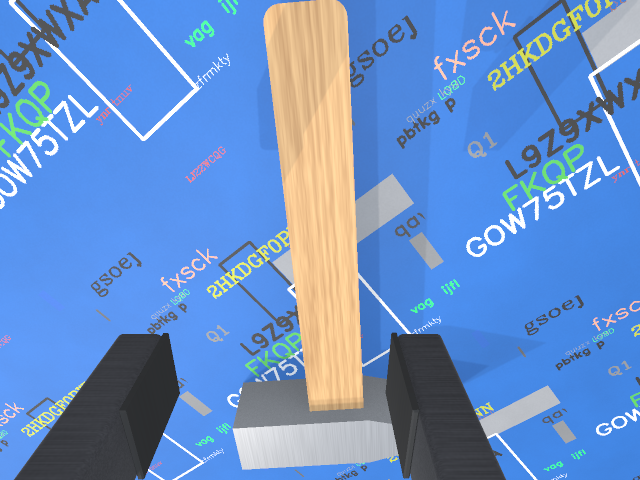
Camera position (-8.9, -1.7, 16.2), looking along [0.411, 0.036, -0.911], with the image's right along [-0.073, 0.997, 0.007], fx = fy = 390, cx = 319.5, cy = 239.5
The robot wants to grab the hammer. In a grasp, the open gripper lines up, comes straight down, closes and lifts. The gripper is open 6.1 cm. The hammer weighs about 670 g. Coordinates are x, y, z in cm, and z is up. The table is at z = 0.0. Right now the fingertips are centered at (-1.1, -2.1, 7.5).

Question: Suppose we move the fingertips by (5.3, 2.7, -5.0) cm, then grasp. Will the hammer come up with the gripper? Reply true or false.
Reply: false

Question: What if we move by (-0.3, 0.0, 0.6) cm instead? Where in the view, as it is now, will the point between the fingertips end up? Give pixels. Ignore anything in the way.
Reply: (278, 369)

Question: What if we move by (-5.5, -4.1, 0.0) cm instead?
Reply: (105, 163)

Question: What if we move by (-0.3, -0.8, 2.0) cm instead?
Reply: (240, 410)

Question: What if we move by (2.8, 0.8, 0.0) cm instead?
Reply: (304, 434)

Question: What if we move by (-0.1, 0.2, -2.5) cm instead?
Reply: (292, 309)

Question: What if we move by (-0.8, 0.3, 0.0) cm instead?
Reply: (292, 342)
